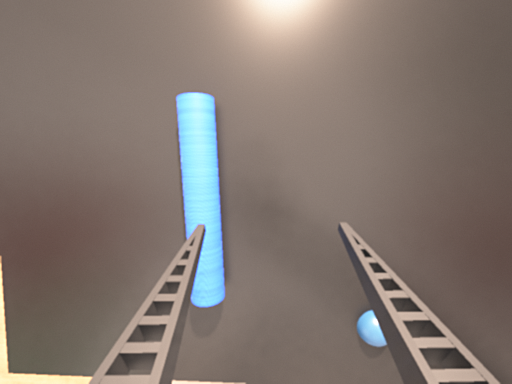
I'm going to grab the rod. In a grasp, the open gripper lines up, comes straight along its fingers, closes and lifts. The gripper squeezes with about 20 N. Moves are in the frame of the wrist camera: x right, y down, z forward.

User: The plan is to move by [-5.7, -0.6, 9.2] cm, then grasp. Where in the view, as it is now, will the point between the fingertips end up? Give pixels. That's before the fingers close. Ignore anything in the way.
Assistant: [201, 205]

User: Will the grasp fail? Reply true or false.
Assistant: false

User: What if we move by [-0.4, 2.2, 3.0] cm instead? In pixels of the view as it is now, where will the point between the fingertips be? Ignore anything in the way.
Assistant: [262, 253]

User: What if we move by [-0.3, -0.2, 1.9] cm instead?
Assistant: [264, 218]
